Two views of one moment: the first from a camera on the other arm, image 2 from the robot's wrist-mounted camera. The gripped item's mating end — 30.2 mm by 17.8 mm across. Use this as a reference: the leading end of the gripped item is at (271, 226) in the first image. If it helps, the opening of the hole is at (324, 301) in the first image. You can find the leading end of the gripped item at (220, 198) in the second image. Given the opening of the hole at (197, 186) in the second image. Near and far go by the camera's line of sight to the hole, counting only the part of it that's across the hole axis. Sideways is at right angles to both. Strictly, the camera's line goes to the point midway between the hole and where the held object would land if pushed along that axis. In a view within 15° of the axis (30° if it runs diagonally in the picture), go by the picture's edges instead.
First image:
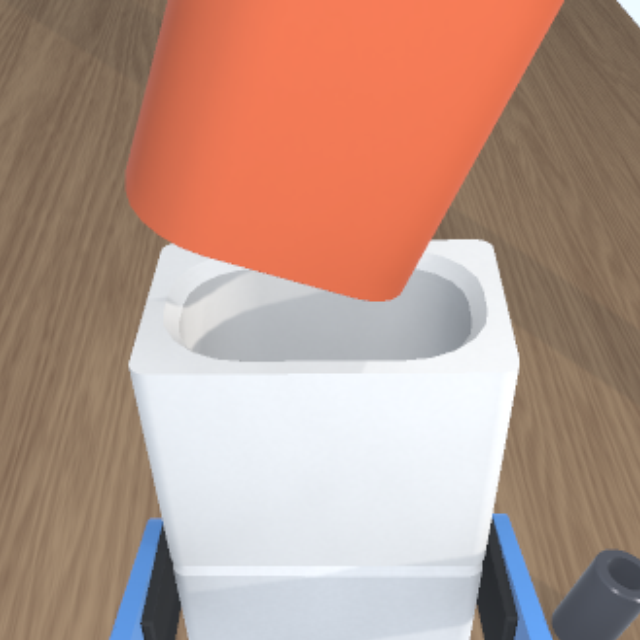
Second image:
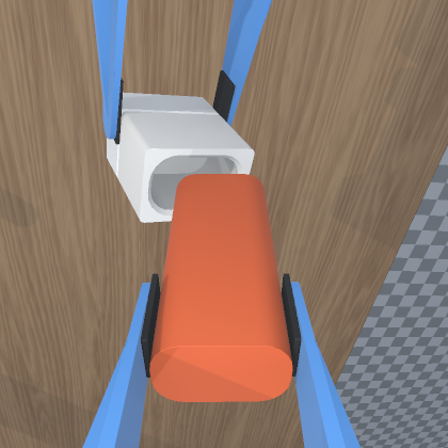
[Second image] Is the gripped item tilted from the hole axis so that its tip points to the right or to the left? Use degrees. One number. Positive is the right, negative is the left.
+17
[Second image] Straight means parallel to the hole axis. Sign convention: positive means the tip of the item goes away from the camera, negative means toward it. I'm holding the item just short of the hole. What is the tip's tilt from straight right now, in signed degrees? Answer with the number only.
18
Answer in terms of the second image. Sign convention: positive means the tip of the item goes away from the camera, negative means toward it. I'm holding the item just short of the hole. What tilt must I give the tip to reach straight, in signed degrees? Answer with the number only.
-18
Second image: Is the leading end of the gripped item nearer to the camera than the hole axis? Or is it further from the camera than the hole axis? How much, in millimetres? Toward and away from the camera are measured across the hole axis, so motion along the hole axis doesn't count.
further, 3.7 mm
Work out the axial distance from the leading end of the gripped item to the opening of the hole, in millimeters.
8.4 mm
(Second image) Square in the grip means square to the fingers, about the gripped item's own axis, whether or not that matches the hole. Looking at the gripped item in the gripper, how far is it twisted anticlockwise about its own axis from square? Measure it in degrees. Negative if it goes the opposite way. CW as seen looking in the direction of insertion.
0
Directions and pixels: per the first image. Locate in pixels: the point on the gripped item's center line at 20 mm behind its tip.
(352, 23)
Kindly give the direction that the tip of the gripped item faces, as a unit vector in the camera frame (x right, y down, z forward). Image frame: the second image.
[-0.02, -0.66, 0.75]
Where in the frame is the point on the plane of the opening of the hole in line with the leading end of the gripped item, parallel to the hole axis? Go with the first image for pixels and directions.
(276, 300)
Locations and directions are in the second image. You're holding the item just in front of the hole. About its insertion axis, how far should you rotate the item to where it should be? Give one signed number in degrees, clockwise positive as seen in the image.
+11°
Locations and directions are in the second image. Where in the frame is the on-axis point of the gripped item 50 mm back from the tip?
(221, 288)
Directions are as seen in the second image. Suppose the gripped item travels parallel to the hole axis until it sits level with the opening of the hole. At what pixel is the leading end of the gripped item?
(211, 186)
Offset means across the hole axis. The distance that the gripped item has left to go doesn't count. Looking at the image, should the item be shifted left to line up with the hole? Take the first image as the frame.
No
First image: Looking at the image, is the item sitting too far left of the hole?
Yes
